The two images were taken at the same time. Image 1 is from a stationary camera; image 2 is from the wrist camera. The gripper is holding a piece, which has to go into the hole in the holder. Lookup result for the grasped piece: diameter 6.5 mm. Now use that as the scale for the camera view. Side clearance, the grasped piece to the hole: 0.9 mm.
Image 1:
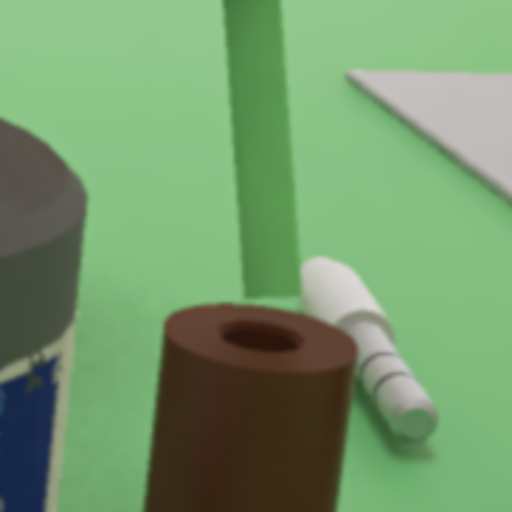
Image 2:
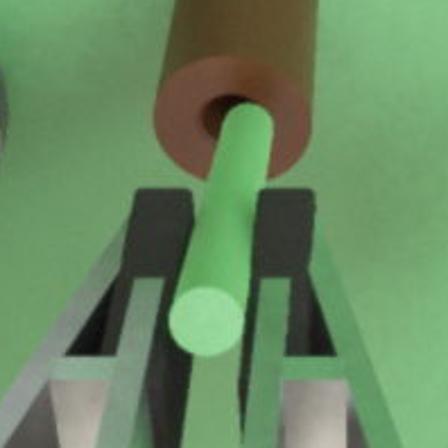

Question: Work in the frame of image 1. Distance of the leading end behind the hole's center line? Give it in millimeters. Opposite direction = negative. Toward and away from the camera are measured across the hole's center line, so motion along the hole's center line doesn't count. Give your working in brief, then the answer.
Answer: Image 1: leading end at (273, 297), hole at (260, 336)
Image 2: leading end at (248, 128), hole at (232, 123)
Let g be the gap along the axis, d the offset away from image 1's camera, and s the offset to the right in image 1
s ≈ 0.9 mm
In image 1 it looks 4.5 mm out along the axis: 0.94 g + 0.34 d = 4.5
In image 2 it looks 0.3 mm out along the axis: 0.59 g - 0.73 d + 0.36 s = 0.3
Solving: g = 3.7 mm, d = 3.0 mm
Answer: 3.0

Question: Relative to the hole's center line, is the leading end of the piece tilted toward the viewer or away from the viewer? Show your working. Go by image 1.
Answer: If it were straight, the piece would be seen about 71° from end-on
It's seen about 89° from end-on
Its back end leans 89 - 71 = 18° away from the viewer, so its leading end points toward the viewer
Answer: toward

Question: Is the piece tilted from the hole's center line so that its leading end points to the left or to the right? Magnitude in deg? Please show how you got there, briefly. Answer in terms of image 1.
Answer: Leading end at (273, 297)
30 mm back along its center line: (254, 34)
If it were straight, that would be at (305, 42)
The difference has a component of 52.0 px to the left
At about 9.23 px/mm, that's 52.0 / 9.23 = 5.6 mm
Its back end leans asin(5.6 / 30) = 11° that way, so its leading end points to the right
Answer: right, 11°

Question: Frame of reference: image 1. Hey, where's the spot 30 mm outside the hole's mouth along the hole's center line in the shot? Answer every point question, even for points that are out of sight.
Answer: (291, 80)

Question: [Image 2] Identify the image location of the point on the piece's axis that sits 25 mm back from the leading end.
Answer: (236, 183)

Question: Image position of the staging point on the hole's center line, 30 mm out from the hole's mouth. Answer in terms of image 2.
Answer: (213, 271)

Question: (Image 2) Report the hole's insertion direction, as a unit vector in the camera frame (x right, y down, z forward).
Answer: [0.00, -0.60, 0.80]

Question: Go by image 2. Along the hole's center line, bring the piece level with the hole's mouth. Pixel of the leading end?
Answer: (250, 111)

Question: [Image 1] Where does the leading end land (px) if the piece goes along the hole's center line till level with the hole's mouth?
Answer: (269, 328)
